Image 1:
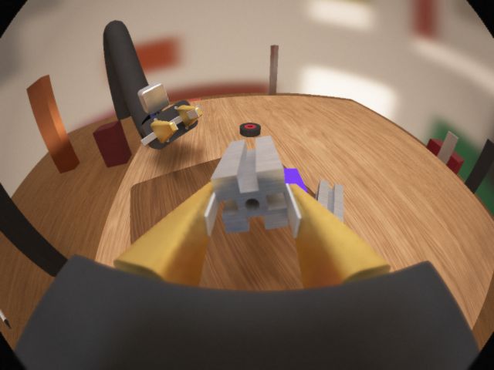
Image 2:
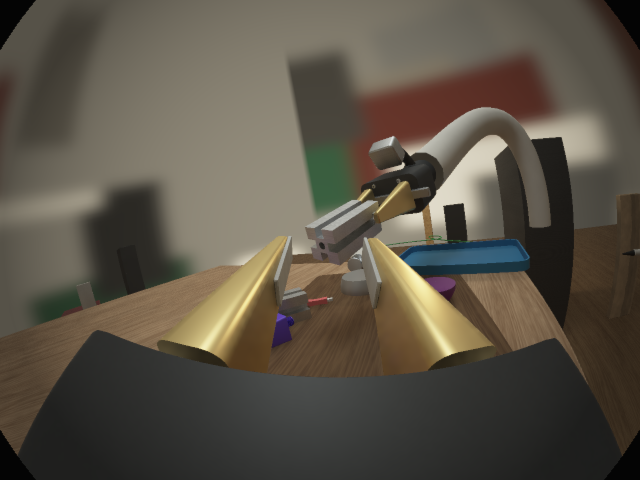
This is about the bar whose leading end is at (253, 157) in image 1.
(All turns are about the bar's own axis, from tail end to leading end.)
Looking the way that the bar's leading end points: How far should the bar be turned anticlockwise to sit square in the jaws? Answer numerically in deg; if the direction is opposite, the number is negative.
-10.8
